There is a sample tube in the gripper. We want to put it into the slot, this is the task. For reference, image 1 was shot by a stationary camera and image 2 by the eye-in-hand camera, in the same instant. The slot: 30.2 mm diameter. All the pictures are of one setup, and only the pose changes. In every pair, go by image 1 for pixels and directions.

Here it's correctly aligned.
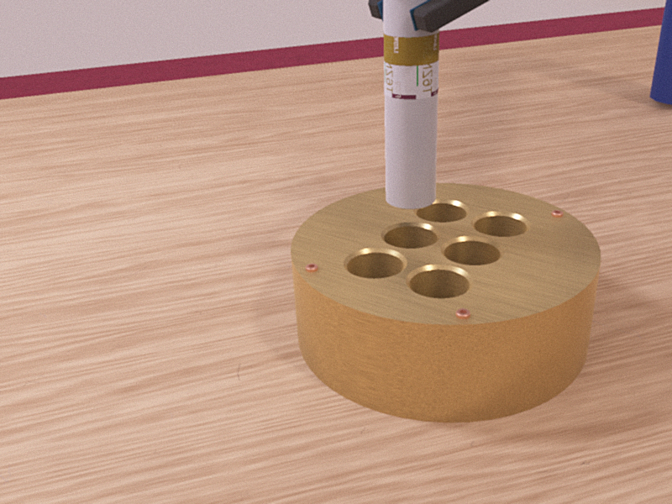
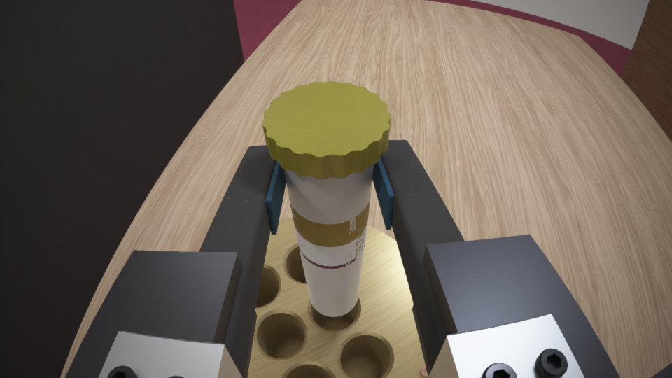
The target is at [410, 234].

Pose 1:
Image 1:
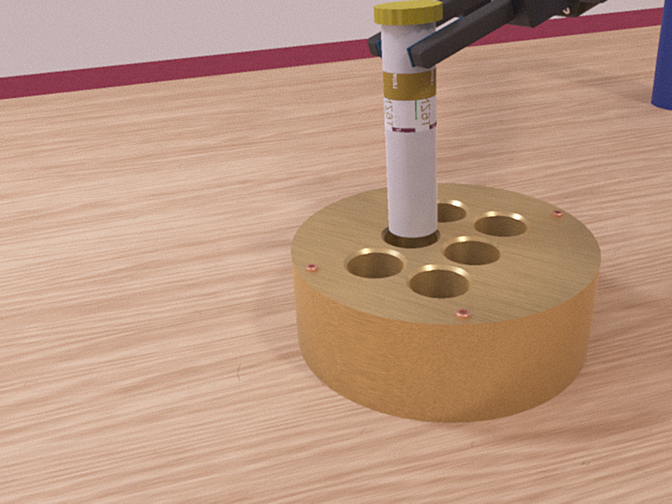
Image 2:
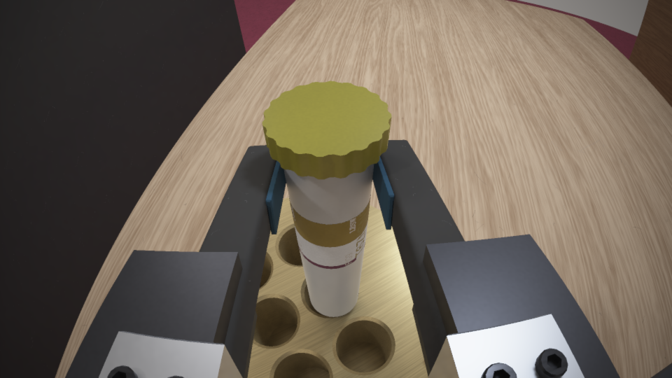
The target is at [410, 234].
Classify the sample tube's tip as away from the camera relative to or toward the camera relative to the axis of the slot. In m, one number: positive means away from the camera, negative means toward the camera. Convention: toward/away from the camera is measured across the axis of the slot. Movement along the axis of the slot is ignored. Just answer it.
0.004
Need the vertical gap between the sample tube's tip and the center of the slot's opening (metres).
0.002

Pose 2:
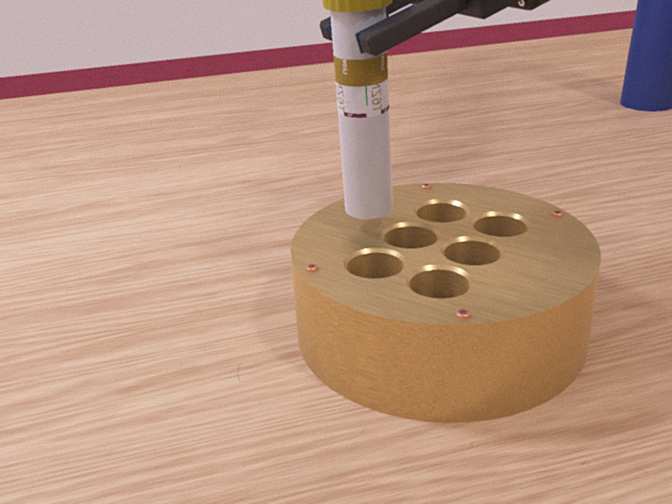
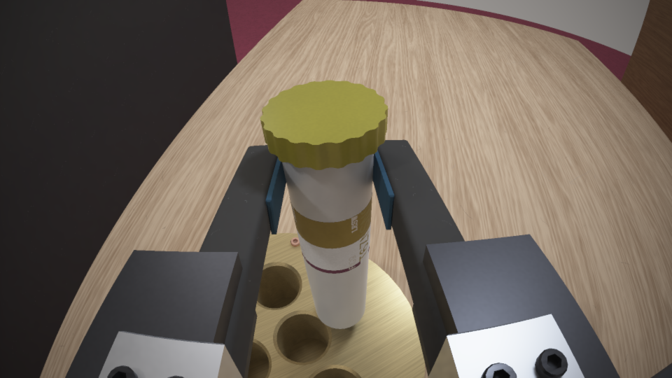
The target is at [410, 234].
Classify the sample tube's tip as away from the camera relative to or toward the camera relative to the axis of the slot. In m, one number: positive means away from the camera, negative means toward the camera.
0.012
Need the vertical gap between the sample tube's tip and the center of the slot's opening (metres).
0.011

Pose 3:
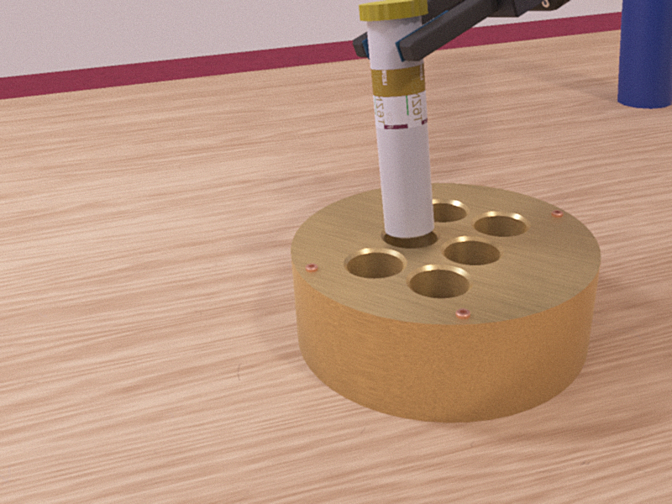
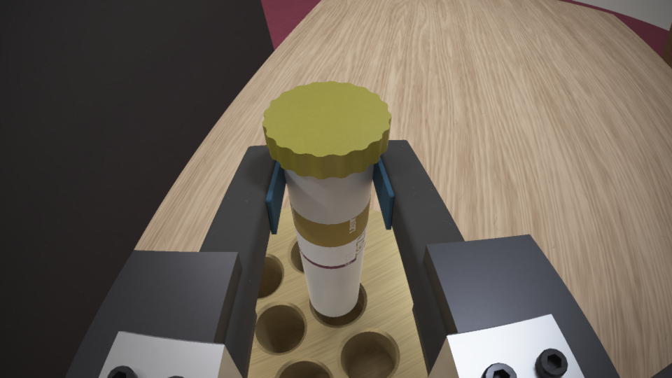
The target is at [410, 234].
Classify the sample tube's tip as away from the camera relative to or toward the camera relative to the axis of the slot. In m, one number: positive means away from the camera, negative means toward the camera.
-0.003
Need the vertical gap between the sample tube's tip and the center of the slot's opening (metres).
0.004

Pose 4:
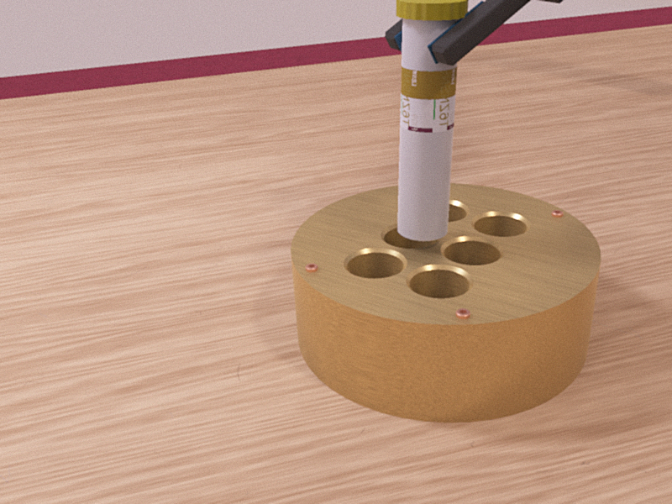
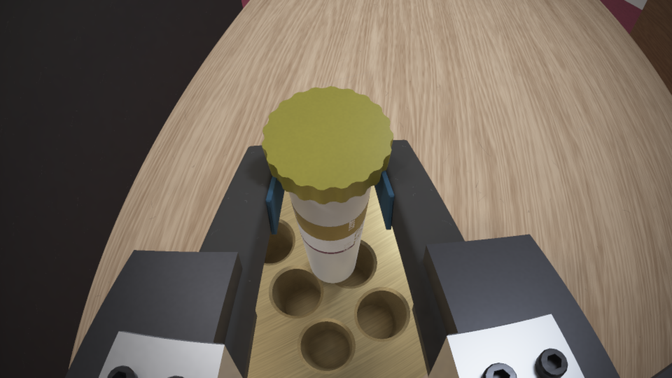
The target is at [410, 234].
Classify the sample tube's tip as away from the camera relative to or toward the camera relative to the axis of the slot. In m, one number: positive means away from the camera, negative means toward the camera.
-0.008
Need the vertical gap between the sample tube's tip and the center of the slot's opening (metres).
0.006

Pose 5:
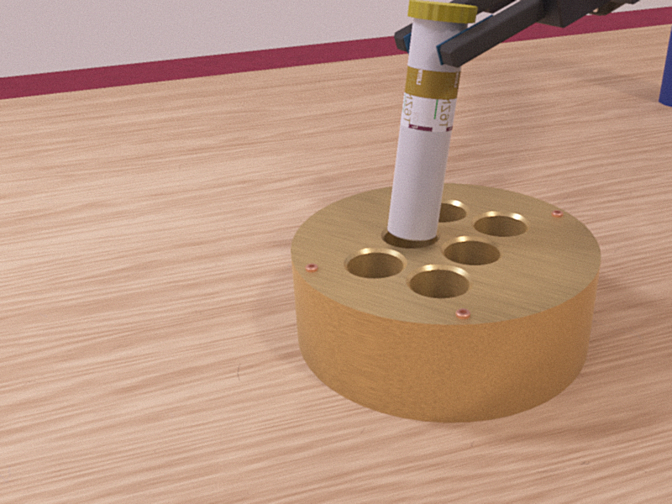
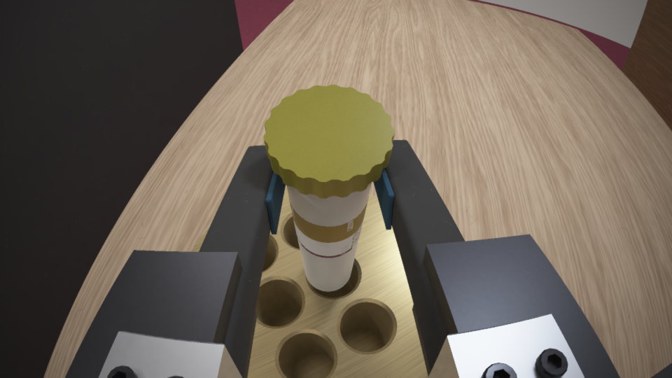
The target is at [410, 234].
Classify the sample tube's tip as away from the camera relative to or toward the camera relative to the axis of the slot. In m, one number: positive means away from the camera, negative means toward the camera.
-0.003
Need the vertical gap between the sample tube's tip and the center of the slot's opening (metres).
0.003
